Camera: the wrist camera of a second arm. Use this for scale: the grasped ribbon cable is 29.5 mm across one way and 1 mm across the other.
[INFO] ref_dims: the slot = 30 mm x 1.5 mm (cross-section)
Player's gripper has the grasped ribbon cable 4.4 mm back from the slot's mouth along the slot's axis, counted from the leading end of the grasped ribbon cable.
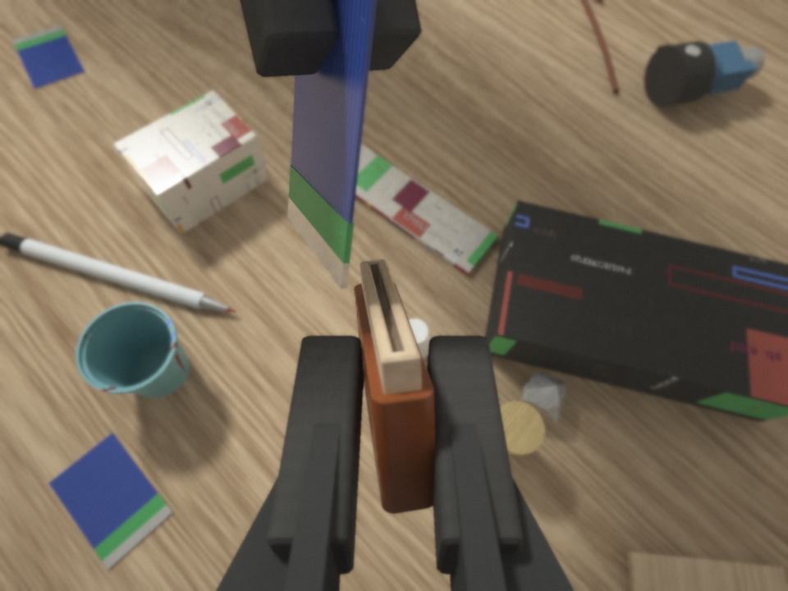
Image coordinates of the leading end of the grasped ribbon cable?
[313, 247]
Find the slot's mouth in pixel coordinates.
[384, 298]
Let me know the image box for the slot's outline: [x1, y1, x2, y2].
[369, 262, 404, 351]
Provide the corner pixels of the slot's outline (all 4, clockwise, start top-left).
[369, 263], [377, 262], [404, 349], [393, 351]
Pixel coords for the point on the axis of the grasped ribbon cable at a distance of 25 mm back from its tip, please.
[324, 88]
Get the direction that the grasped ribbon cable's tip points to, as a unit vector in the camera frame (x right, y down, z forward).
[-0.14, 0.88, 0.46]
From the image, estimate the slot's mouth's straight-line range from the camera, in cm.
7.3 cm
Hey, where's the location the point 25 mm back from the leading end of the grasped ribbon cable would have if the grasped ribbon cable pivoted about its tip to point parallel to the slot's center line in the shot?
[292, 86]
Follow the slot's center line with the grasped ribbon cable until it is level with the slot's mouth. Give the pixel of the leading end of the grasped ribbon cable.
[316, 271]
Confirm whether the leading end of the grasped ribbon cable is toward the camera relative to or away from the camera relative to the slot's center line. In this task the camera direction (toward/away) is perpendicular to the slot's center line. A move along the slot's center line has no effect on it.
Away
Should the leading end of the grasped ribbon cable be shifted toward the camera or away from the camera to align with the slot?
Toward
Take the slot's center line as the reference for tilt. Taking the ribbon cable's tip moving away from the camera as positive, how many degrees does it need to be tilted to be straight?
-3.9°
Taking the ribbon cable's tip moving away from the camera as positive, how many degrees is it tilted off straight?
3.9°
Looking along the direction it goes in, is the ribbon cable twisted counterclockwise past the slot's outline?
Yes.
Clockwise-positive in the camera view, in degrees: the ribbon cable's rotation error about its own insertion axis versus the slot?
-17.6°
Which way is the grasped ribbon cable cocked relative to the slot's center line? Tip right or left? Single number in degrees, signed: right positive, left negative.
-10.7
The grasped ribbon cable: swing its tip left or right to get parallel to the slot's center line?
Right
